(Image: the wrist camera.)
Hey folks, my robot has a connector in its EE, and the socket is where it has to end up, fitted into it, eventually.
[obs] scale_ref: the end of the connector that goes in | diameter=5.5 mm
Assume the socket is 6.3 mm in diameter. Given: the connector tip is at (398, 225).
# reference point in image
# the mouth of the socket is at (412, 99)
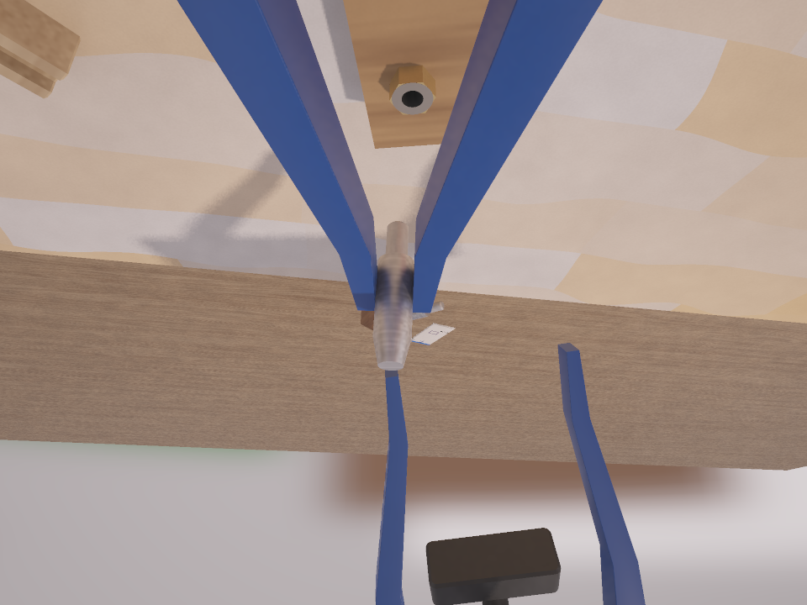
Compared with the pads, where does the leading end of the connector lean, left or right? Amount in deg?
0°
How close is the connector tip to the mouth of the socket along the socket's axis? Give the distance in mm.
42.1 mm
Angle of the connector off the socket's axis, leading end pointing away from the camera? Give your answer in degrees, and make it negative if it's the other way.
+1
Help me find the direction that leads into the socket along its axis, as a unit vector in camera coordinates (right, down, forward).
[0.00, -0.90, 0.44]
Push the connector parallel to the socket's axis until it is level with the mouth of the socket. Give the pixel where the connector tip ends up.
(398, 103)
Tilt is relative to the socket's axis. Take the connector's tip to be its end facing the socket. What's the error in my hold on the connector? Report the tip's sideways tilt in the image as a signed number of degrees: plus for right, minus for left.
2°
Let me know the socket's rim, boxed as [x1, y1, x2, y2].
[401, 90, 423, 107]
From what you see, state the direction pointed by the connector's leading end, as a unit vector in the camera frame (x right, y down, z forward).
[0.04, -0.89, 0.46]
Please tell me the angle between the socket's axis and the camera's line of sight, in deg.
44°
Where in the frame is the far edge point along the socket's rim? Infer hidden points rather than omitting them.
(412, 107)
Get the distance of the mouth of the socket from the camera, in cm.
17.1 cm
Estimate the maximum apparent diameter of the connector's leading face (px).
15 px
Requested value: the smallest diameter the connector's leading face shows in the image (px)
9 px
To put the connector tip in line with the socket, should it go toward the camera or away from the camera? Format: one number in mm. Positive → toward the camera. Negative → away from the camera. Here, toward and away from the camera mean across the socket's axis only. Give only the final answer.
+1.6
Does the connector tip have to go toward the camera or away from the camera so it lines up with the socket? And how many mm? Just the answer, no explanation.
toward, 1.6 mm
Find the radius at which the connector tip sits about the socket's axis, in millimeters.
4.2 mm
